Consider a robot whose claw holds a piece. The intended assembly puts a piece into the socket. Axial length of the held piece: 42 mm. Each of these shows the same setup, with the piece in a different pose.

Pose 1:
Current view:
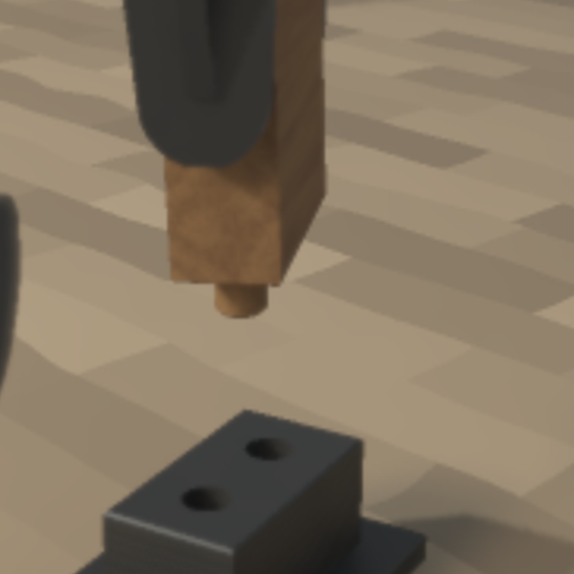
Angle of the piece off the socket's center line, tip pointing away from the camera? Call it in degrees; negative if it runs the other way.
0
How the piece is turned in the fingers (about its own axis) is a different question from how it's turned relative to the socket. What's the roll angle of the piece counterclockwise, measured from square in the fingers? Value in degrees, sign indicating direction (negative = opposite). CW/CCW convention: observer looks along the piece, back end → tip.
0
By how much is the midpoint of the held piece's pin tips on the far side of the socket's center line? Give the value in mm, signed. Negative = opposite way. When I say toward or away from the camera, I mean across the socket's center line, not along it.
-1.9
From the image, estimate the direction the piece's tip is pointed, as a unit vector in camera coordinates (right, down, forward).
[0.04, 0.92, 0.39]
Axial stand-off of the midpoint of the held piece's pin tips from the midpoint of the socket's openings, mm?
27.7 mm

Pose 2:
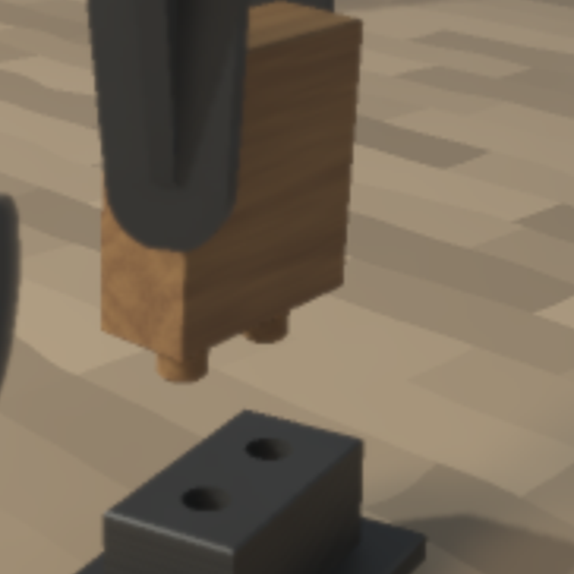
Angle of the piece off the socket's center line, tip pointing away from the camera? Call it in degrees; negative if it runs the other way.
+1
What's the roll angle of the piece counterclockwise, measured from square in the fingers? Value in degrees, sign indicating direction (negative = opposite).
-22
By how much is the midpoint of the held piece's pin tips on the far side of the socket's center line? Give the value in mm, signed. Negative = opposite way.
-0.1
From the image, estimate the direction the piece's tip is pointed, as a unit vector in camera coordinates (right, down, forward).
[-0.04, 0.91, 0.42]
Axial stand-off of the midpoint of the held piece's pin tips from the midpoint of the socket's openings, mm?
17.4 mm

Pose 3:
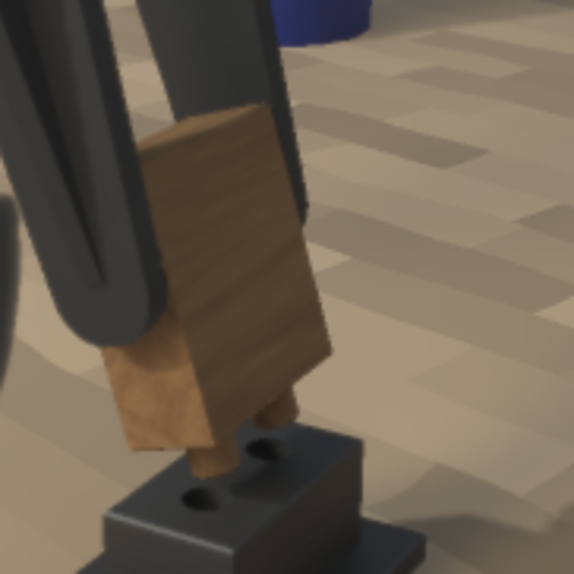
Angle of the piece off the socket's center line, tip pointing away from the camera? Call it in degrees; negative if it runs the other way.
-9
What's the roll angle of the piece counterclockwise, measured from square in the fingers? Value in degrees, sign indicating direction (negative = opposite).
0
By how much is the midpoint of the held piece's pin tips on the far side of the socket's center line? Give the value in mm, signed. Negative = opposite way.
+1.6
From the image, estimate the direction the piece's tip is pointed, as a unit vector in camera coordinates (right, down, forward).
[0.26, 0.94, 0.24]
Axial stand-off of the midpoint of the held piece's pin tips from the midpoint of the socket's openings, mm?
3.2 mm
